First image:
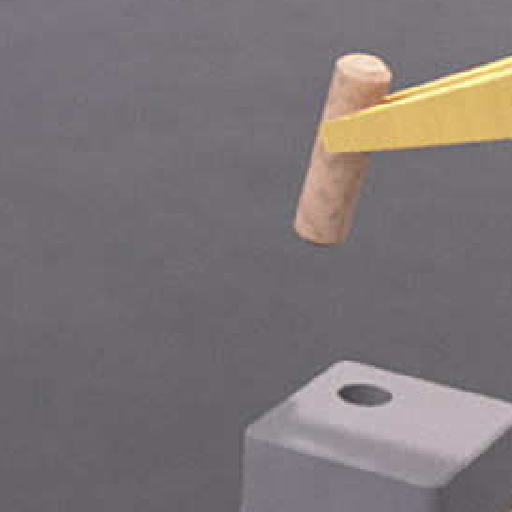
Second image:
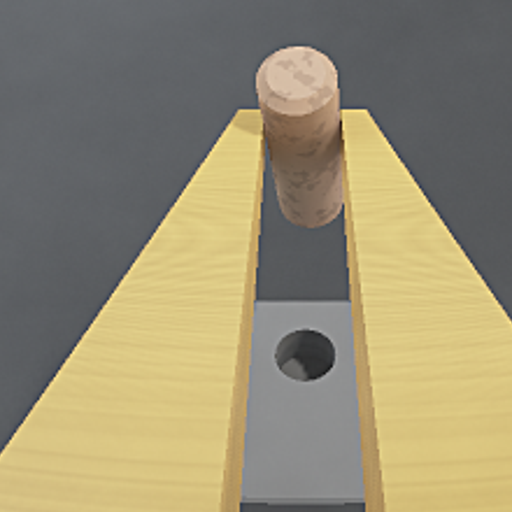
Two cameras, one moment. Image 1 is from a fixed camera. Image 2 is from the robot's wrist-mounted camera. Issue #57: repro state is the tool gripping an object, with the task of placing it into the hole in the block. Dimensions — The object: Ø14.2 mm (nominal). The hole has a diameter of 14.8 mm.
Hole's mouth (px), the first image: [364, 394]
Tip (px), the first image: [318, 236]
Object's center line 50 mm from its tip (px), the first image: [363, 71]
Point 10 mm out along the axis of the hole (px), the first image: [366, 360]
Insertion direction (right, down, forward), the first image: [-0.02, 0.96, 0.27]
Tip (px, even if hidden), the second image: [311, 202]
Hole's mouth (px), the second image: [305, 355]
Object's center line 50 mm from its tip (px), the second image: [296, 81]
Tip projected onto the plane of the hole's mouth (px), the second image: [312, 297]
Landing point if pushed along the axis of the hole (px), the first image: [309, 377]

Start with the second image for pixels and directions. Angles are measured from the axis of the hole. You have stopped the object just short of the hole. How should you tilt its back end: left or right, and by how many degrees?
Right, 3°

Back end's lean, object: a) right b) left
b

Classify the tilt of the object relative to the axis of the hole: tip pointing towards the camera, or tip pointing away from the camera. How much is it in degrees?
Away, 13°

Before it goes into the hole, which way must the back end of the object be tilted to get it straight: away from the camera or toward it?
The back end must be tilted 13° away from the camera.

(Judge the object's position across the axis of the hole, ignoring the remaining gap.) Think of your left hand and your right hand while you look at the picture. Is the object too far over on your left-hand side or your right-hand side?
It's too far over on the right-hand side.

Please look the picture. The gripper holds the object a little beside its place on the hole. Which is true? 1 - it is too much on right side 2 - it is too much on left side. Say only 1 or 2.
1

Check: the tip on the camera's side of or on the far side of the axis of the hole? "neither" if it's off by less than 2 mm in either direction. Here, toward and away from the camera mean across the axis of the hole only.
Far side

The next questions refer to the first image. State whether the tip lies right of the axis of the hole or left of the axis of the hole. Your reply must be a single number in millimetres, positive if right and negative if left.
-15

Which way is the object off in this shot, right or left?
It's off to the left.

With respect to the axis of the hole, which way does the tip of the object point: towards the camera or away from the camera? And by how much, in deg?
Away, 8°

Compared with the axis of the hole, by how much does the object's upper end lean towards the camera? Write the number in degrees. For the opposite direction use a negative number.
8
